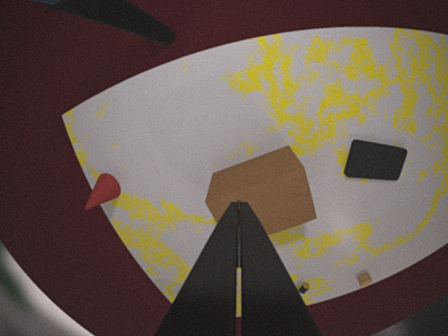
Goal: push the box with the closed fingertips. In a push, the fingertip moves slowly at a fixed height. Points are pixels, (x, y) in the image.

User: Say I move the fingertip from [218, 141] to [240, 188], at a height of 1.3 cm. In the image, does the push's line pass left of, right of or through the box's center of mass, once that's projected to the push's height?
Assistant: Left of it

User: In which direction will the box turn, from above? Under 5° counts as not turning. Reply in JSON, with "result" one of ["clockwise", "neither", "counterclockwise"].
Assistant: {"result": "counterclockwise"}
